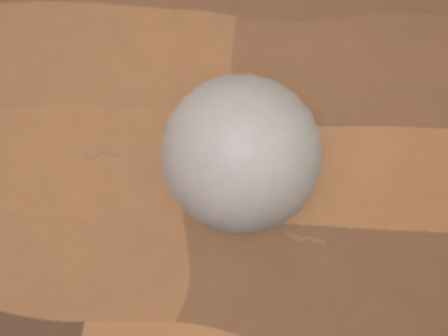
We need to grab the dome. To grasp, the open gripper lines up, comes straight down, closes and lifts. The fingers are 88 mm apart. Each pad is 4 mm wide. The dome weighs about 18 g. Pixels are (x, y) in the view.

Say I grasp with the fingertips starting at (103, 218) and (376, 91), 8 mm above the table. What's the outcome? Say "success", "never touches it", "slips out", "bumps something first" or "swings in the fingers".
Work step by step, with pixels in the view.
Way in: clear.
The fingers overlap it by 17 mm from their tips.
Width at the pads: 45 mm
Once gripped, the pads press on it about 20° from head-on.
Weight: about 18 g
Center of mass: (243, 152), 1 mm horizontally from the middle of where it's gripped
The pads can hold that.
Answer: success
